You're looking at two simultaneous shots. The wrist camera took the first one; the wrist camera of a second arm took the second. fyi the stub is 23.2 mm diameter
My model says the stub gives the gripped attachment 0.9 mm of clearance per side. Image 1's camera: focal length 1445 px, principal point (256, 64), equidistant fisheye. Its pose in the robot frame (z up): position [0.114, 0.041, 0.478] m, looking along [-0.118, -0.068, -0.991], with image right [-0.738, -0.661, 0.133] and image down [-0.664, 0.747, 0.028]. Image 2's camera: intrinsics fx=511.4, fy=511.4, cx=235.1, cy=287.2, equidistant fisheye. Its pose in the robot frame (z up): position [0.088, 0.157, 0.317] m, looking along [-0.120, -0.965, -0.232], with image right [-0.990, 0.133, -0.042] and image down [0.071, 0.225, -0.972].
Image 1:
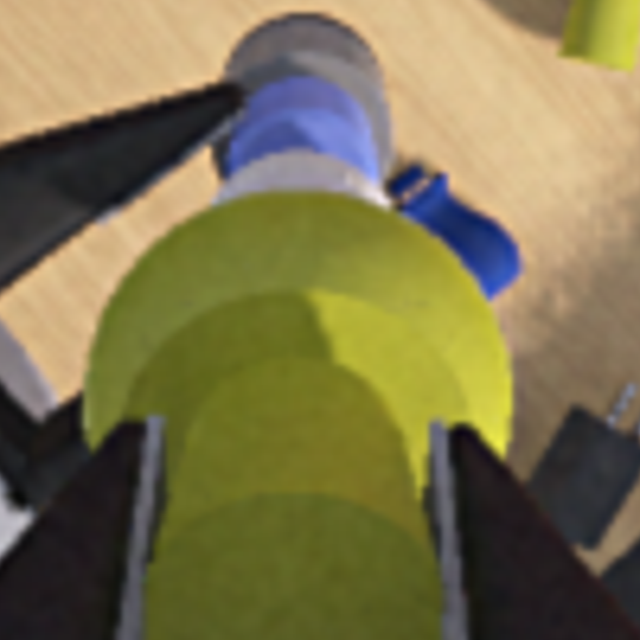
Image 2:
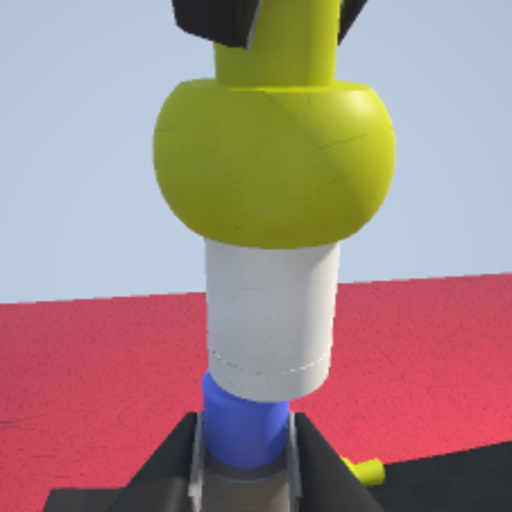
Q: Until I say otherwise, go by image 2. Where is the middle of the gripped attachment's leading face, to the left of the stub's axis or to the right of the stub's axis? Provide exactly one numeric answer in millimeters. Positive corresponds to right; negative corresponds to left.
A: 5.7
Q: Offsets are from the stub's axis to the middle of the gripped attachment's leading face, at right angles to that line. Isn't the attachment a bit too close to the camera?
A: Yes
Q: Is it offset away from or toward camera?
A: Toward
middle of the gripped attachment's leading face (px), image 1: (299, 246)
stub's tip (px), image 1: (301, 184)
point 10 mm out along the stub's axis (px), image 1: (301, 204)
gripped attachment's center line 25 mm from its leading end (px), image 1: (298, 309)
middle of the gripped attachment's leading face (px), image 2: (268, 364)
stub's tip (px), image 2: (246, 377)
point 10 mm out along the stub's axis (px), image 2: (246, 345)
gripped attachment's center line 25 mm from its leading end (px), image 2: (271, 272)
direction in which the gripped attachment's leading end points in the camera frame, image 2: [0.01, 0.89, 0.46]
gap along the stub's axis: 7.6 mm
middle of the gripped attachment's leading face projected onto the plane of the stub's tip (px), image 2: (267, 388)
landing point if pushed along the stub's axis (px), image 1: (300, 229)
